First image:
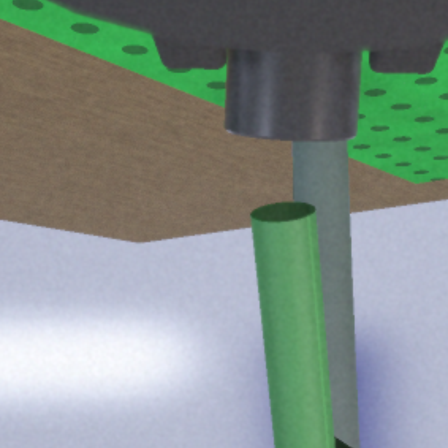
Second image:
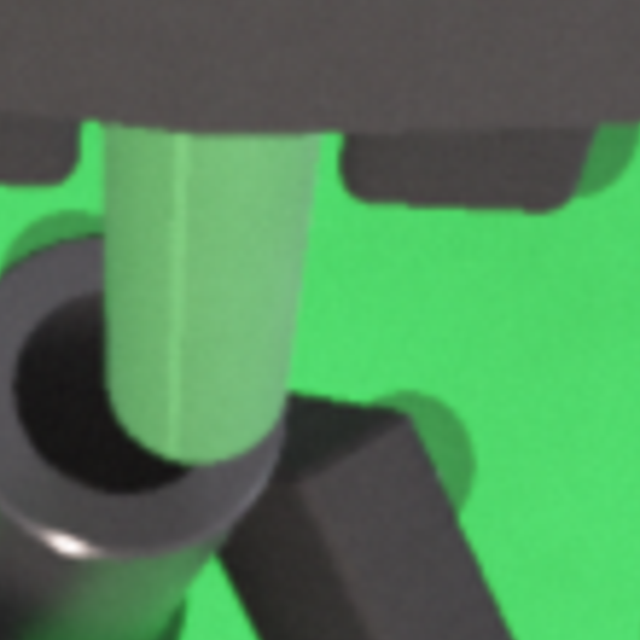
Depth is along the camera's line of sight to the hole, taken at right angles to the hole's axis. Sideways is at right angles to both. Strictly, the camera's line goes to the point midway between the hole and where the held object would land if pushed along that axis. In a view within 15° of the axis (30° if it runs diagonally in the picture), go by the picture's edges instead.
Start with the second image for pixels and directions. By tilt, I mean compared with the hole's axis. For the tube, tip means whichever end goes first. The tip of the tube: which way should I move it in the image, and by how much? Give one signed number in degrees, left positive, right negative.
9°
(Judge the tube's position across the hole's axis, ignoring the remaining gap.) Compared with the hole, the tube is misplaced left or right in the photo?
Right
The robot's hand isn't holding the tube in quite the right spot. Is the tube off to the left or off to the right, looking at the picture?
It's off to the right.
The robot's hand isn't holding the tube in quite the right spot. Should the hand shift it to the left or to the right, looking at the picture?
It should shift it to the left.
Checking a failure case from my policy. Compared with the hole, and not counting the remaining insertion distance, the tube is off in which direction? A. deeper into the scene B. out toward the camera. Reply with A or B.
B
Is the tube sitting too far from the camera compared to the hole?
No
